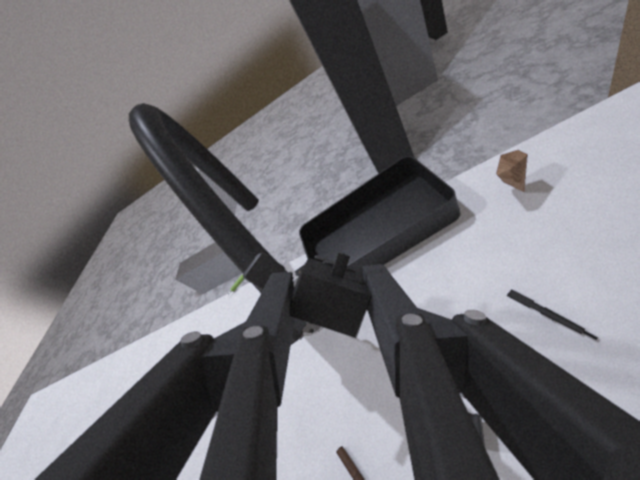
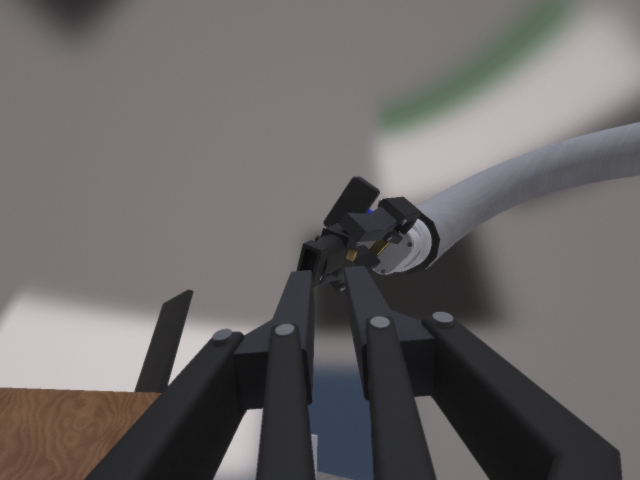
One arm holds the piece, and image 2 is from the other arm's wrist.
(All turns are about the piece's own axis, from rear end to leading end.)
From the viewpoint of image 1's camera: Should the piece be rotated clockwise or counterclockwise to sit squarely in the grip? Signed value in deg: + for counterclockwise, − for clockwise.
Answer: 23
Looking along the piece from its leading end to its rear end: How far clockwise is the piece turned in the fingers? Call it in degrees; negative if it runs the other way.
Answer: -23
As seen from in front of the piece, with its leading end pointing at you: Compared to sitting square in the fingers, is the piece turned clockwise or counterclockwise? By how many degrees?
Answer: Counterclockwise, 23°
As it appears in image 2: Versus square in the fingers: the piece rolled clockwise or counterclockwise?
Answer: Counterclockwise
